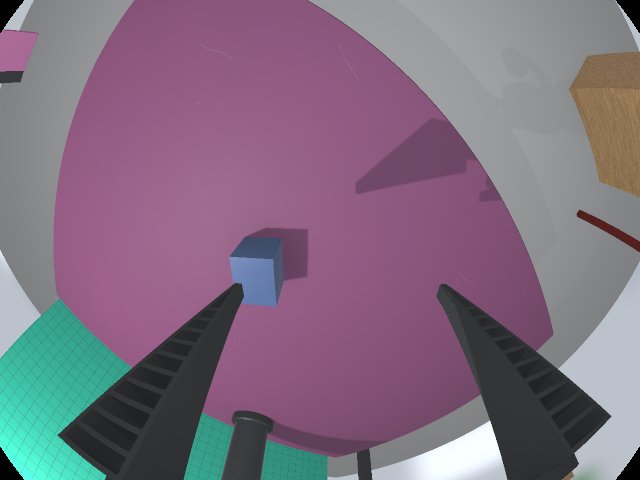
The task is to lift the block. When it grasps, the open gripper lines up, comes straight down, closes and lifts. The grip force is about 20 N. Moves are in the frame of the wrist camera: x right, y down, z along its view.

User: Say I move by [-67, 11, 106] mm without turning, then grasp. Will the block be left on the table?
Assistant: No.
